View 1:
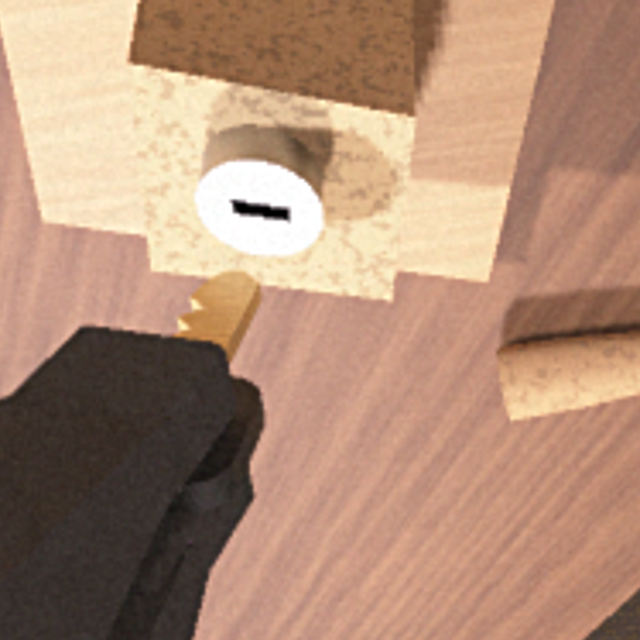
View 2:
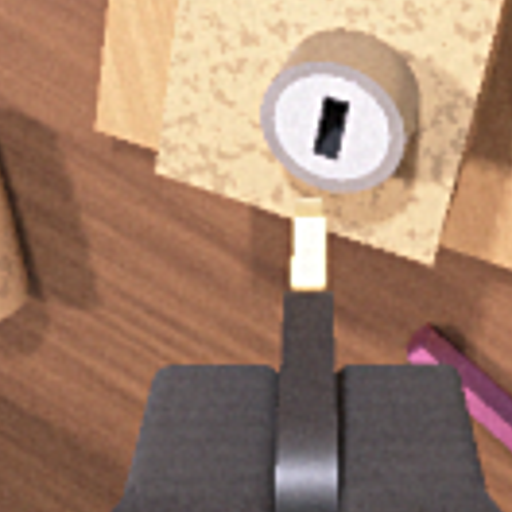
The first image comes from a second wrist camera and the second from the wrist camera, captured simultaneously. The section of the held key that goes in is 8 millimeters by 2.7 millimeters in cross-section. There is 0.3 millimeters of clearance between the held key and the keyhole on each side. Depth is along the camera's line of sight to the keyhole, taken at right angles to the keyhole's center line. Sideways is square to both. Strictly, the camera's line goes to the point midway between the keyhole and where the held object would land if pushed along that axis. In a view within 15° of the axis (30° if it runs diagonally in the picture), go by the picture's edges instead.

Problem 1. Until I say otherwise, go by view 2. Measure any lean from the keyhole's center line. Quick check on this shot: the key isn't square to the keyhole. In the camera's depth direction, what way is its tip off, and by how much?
Away from the camera, 14°
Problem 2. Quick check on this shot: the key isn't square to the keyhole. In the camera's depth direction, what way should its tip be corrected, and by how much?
Toward the camera, 14°
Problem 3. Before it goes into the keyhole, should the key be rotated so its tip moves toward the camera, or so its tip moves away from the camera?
It should be rotated so its tip moves toward the camera.
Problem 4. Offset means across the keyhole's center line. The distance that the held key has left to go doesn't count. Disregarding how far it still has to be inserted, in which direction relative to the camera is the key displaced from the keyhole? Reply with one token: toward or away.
toward
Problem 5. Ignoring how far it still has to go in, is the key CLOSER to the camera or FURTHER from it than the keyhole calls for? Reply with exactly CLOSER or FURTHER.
CLOSER
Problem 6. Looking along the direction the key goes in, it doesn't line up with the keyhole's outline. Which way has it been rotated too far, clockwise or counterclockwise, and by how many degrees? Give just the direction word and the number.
counterclockwise 10
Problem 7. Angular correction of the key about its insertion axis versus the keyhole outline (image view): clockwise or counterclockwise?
clockwise
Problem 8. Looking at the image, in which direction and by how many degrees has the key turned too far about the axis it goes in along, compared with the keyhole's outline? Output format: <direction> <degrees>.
counterclockwise 10
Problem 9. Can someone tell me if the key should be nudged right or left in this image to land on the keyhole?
It should be nudged left.
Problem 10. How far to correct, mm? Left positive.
1.9 mm
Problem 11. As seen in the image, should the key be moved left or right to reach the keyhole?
Left
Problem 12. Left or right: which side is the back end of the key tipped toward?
Right
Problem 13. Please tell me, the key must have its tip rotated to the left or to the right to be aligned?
To the right.
